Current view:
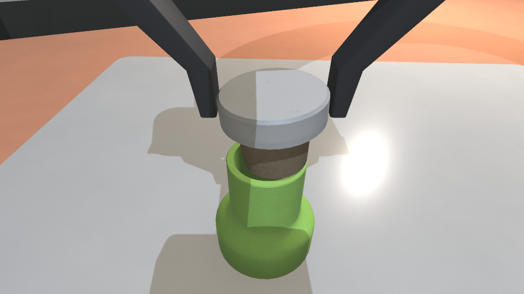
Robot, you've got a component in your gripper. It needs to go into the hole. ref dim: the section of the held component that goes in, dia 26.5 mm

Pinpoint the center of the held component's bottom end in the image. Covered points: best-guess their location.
[275, 156]
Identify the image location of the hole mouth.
[266, 157]
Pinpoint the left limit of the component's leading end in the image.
[244, 156]
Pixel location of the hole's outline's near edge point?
[265, 181]
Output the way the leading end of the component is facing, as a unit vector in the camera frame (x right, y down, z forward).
[0.06, 0.77, 0.63]
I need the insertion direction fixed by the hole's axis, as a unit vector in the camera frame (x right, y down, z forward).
[-0.01, 0.78, 0.63]
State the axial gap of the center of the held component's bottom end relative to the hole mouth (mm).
2.7
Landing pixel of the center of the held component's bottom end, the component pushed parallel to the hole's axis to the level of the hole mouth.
[275, 161]
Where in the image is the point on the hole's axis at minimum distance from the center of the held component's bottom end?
[266, 152]
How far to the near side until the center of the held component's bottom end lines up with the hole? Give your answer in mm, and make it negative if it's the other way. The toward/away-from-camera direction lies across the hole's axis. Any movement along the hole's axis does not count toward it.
-2.4
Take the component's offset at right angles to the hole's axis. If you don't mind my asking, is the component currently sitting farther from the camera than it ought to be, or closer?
closer
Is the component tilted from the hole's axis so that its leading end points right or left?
Right
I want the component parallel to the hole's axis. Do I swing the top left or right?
Right
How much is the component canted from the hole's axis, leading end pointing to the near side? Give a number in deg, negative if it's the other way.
0
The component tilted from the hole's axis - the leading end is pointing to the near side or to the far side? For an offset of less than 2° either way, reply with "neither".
neither
